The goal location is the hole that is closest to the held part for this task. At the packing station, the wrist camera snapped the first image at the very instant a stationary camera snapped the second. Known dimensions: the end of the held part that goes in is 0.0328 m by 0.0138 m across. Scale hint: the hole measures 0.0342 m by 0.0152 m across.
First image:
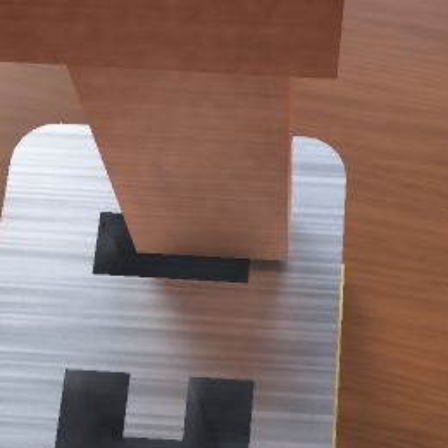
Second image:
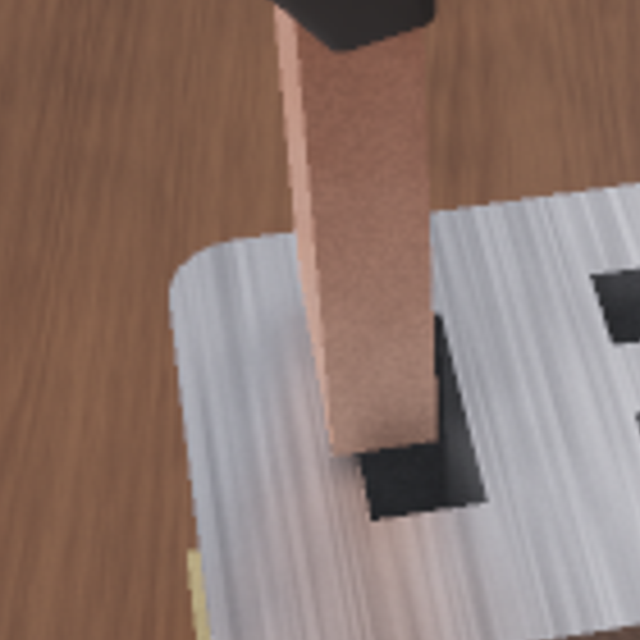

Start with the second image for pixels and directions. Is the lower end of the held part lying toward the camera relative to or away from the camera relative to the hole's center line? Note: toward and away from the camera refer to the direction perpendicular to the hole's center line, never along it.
Away

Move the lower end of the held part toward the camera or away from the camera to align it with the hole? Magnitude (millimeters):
Toward, 8.5 mm

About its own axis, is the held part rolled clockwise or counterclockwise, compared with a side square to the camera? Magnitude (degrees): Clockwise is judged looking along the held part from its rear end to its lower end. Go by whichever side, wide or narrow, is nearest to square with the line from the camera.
Counterclockwise, 6°
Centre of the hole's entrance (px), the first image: [173, 247]
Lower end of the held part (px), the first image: [214, 227]
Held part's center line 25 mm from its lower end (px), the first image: [204, 166]
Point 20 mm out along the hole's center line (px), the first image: [160, 201]
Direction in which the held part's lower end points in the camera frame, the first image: [0.01, 0.26, 0.97]
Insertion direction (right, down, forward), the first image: [0.01, 0.26, 0.97]
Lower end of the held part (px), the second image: [366, 356]
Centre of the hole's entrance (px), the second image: [407, 412]
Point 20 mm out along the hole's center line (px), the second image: [402, 308]
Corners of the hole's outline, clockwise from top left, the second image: [333, 328], [440, 312], [488, 502], [371, 521]
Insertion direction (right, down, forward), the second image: [0.00, 0.73, 0.69]
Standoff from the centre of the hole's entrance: 2.2 mm
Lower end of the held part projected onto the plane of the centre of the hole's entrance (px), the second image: [367, 367]
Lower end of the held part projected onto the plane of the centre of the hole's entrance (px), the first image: [215, 232]

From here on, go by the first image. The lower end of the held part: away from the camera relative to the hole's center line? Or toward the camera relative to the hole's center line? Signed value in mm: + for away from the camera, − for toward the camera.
1.3
